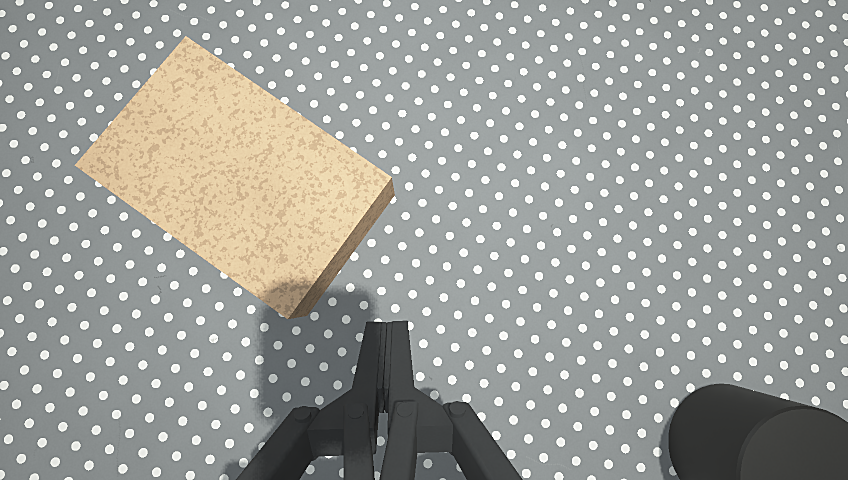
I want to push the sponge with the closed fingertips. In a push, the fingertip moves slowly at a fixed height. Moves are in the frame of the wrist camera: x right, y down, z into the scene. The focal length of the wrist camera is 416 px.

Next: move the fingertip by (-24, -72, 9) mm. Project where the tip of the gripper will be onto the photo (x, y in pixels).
(329, 148)

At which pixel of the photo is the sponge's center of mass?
(248, 181)

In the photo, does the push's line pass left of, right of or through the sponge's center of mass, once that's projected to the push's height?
Right of it

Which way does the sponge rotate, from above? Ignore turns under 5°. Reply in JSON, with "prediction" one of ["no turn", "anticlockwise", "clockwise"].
{"prediction": "anticlockwise"}

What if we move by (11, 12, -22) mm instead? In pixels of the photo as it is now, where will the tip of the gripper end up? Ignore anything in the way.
(416, 387)

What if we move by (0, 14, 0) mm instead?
(387, 369)

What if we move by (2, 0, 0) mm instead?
(394, 333)

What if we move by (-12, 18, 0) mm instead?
(357, 380)
